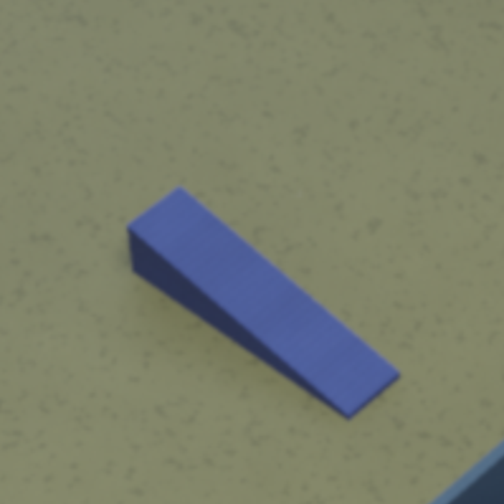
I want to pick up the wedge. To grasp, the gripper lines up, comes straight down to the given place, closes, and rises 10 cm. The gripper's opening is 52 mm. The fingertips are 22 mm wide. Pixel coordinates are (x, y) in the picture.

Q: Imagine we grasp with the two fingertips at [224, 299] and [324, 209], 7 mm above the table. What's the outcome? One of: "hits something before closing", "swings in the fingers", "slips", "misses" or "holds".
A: hits something before closing
